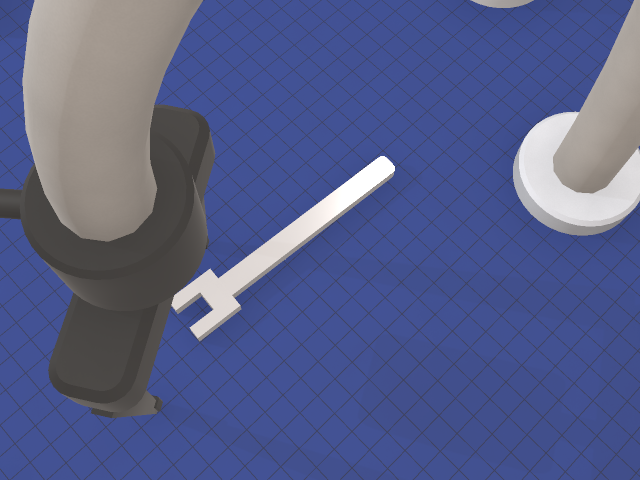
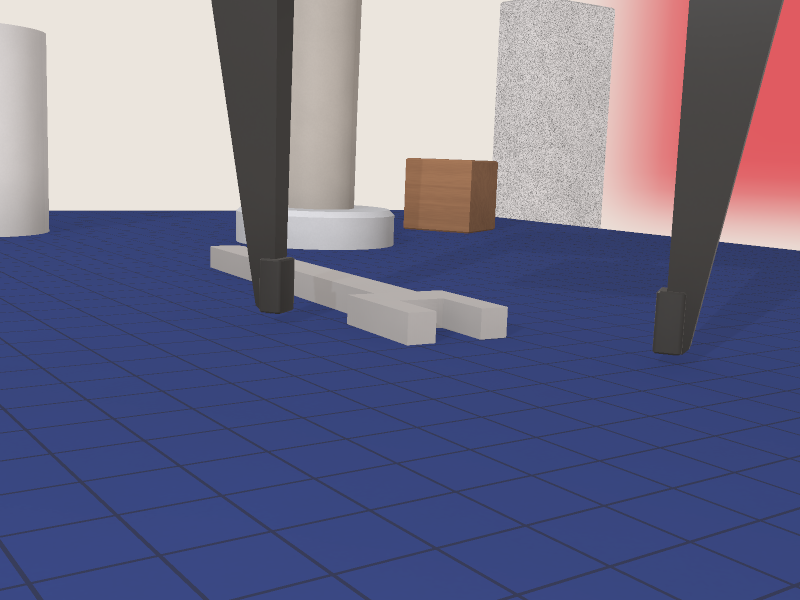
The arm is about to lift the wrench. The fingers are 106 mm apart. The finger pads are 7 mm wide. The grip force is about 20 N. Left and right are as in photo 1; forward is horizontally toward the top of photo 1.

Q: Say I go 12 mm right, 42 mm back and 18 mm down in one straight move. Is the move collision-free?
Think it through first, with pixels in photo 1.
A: Path of the gripper's tip: [179, 321] to [196, 389]
Height above the table: 4 mm to -14 mm
After 10 mm, a finger hits the table at [212, 255].
Answer: No
